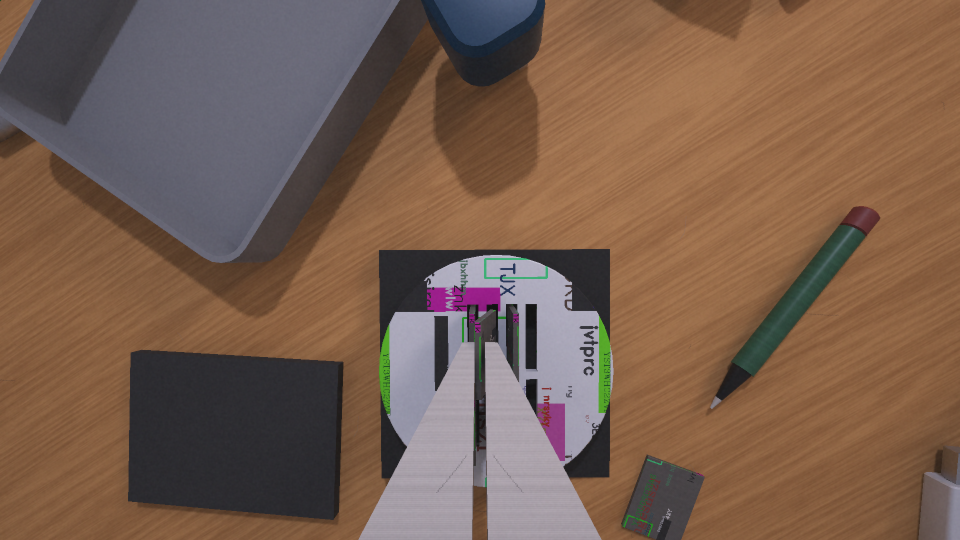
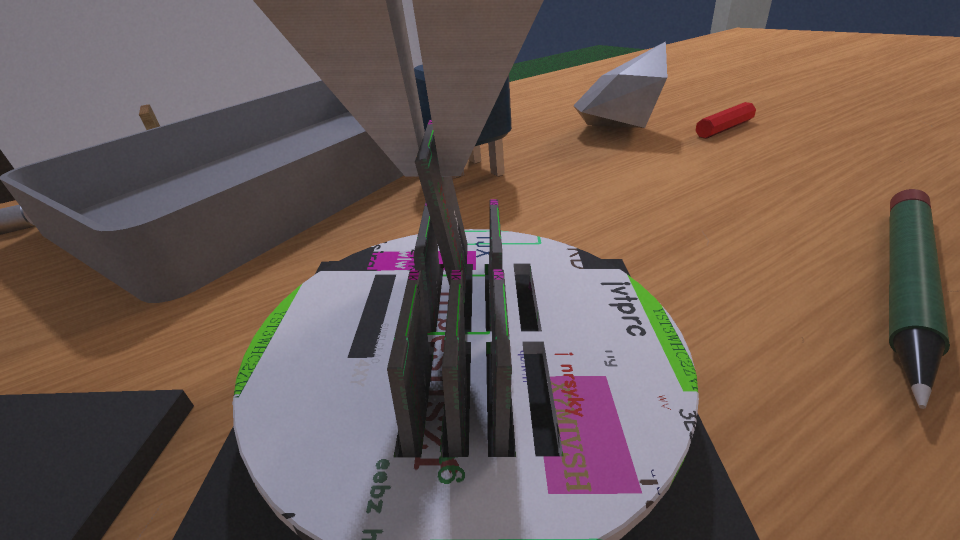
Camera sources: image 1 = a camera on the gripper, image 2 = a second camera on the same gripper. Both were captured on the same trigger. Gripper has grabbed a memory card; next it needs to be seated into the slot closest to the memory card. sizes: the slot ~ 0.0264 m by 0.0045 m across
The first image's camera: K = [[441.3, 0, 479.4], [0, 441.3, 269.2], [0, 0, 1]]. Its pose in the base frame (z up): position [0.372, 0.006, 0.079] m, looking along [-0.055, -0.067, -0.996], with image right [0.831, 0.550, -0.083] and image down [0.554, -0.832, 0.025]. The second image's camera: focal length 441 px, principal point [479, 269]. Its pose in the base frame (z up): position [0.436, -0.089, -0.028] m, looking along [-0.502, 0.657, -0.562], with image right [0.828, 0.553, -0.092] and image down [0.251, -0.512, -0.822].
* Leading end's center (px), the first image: [493, 341]
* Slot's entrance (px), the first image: [492, 337]
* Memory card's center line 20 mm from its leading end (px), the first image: [484, 352]
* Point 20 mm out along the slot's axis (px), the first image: [494, 348]
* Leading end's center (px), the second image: [462, 272]
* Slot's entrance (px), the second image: [462, 294]
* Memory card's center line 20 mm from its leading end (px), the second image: [442, 194]
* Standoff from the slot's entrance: 6.5 mm
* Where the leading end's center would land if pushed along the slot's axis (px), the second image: [462, 294]
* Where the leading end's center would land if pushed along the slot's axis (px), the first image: [492, 338]

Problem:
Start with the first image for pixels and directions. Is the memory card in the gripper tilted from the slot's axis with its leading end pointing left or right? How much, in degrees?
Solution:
Right, 10 deg

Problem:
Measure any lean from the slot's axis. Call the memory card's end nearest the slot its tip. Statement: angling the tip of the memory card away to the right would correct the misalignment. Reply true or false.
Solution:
false

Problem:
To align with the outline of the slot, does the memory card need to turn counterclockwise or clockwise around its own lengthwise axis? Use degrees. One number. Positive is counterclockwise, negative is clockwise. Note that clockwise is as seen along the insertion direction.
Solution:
0

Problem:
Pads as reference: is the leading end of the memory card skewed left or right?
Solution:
Right
